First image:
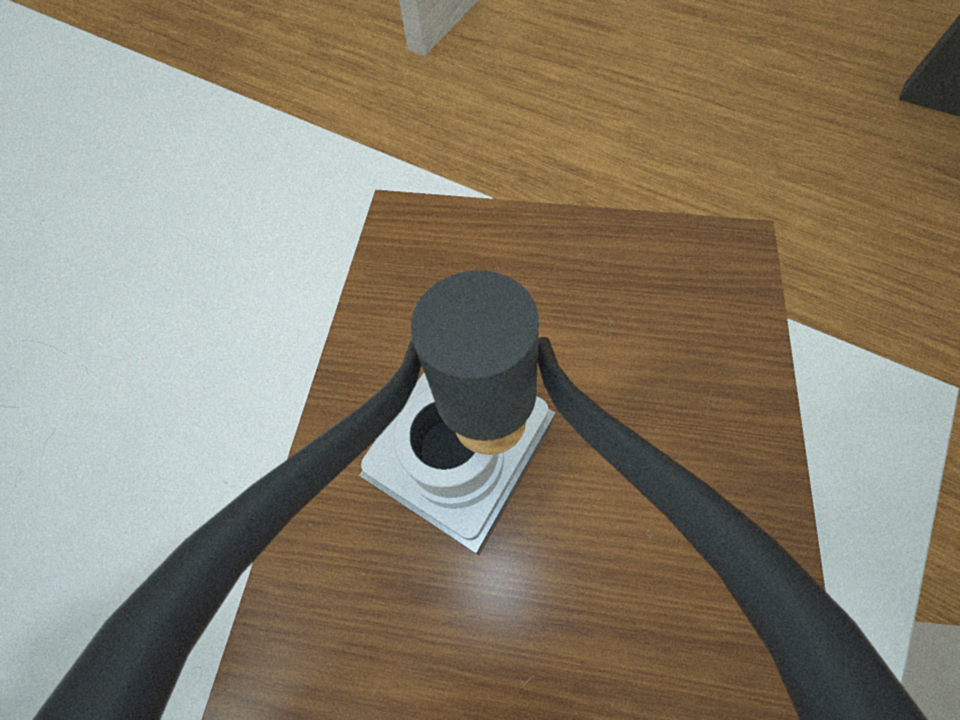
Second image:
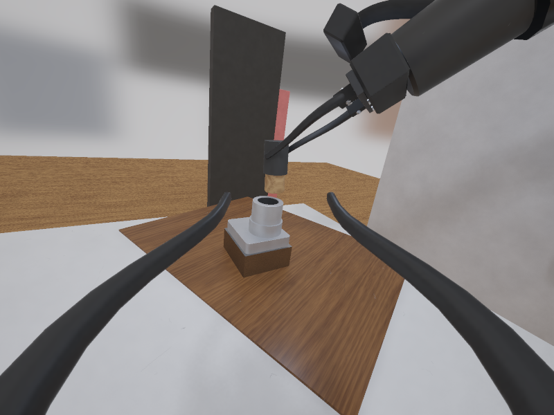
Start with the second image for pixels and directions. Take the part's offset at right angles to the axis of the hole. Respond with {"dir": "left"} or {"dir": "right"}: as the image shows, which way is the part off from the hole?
{"dir": "right"}
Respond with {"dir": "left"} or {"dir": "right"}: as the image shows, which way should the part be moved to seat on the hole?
{"dir": "left"}
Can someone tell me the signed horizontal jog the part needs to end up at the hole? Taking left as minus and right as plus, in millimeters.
-6.2 mm
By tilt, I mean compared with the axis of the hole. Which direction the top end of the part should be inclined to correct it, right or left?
It should be inclined to the right.
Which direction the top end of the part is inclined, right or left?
It is inclined to the left.
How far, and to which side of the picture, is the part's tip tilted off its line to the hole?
3.9° to the right
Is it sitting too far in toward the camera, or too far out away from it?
Too far out away from it
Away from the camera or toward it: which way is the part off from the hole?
away
